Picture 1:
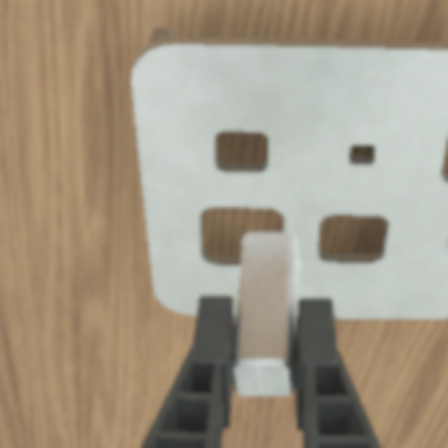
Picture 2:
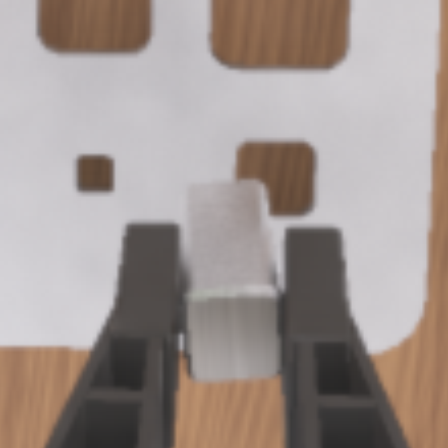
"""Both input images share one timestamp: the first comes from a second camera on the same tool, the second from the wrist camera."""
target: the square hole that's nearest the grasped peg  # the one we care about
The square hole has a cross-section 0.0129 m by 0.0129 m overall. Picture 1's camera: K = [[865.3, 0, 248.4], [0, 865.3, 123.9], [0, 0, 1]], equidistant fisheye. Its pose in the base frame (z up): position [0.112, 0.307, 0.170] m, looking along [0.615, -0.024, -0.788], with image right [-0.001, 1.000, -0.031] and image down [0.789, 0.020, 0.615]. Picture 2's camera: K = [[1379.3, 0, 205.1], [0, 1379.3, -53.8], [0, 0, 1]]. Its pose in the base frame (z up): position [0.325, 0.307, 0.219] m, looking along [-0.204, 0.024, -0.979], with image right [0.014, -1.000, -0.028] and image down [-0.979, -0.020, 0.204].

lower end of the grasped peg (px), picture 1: (271, 248)
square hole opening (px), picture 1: (241, 152)
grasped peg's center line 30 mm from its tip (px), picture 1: (264, 360)
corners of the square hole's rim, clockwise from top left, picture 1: (213, 130), (269, 131), (268, 173), (215, 172)
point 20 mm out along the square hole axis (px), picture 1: (238, 210)
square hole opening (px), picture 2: (275, 178)
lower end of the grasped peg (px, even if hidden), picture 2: (225, 219)
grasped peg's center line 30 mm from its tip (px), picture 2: (232, 318)
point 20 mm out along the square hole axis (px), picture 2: (278, 229)
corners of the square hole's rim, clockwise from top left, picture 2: (235, 139), (317, 141), (315, 218), (234, 216)
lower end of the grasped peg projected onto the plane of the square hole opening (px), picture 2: (228, 151)
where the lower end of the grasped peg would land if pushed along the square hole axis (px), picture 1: (273, 167)

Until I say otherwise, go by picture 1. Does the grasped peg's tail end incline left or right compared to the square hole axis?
left

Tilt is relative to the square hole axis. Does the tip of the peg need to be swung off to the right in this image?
No.

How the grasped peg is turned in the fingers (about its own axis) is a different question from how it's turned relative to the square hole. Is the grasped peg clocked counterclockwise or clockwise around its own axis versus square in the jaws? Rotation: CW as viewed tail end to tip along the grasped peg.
counterclockwise

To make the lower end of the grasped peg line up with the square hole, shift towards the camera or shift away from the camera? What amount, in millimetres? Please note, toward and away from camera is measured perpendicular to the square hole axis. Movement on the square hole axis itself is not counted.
towards, 4.3 mm

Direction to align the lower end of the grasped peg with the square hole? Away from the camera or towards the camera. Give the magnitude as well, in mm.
towards, 4.3 mm

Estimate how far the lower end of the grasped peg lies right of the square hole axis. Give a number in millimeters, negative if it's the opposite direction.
7.7

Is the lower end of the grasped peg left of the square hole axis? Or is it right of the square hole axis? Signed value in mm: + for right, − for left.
7.7
